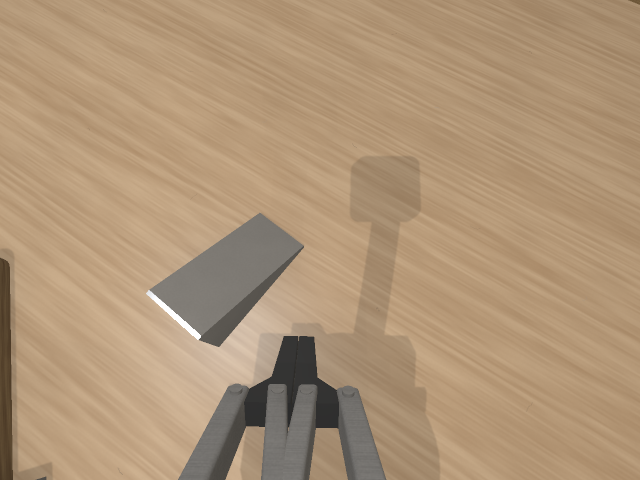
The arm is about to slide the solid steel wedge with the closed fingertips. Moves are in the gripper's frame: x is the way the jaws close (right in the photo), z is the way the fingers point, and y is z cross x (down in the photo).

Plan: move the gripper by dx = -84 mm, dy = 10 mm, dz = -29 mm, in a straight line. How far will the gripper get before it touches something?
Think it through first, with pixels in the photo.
Path of the gripper's tip: [298, 346] to [82, 407]
Height above the table: 14 mm to 30 mm
Nothing is in the way.
Answer: All the way
